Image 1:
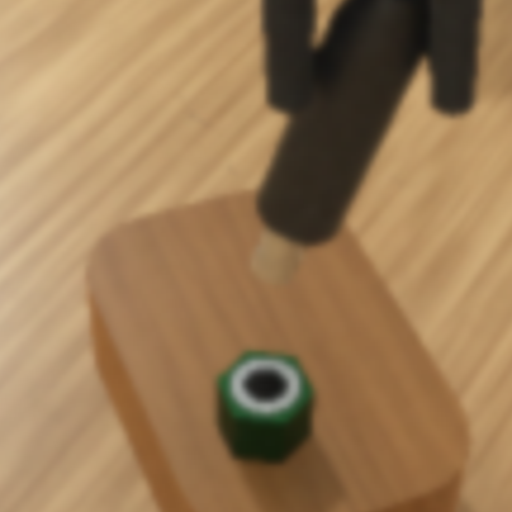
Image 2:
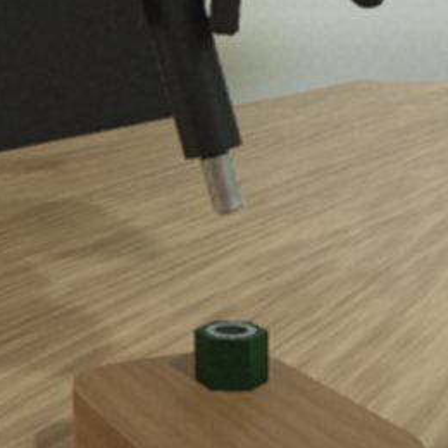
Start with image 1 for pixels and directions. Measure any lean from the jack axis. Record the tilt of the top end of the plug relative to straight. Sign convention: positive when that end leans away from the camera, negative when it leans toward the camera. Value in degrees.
-2°
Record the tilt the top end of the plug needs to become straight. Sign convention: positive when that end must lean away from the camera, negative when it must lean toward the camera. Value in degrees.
2°
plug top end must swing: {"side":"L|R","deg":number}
{"side":"L","deg":15}
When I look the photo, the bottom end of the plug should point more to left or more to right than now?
right
